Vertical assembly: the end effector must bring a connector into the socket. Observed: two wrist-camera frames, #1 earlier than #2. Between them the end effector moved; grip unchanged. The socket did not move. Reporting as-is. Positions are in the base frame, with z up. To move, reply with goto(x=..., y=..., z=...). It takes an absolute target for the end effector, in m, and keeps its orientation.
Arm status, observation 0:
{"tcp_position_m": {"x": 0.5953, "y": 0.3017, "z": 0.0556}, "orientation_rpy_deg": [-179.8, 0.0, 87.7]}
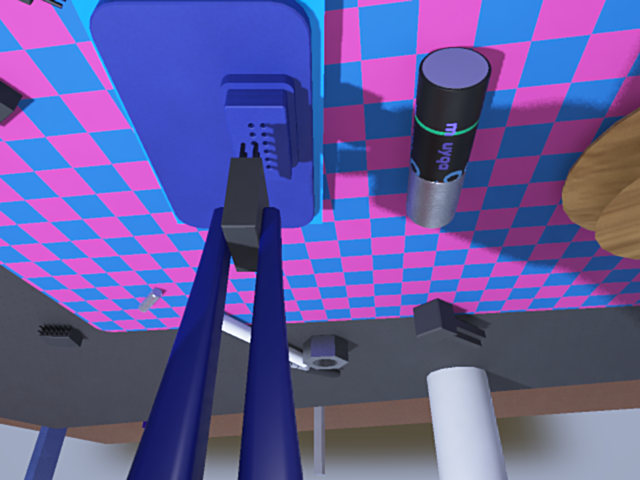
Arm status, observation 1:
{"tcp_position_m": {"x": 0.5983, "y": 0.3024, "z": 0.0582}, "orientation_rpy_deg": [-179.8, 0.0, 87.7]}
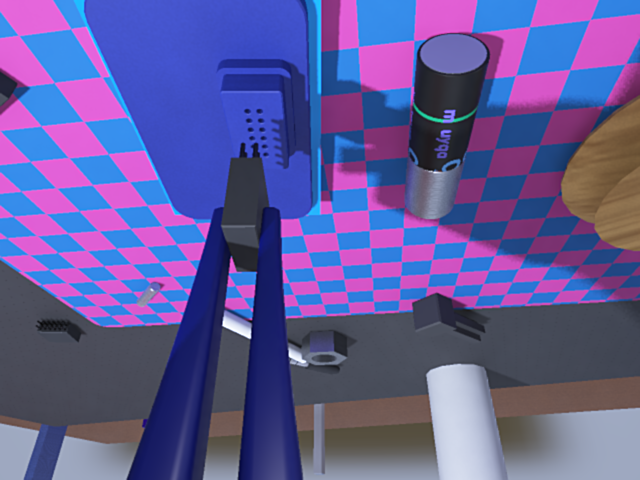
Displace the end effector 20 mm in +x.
goto(x=0.6183, y=0.3024, z=0.0582)

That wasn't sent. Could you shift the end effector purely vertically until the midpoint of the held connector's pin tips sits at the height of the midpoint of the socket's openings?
goto(x=0.5983, y=0.3024, z=0.0450)
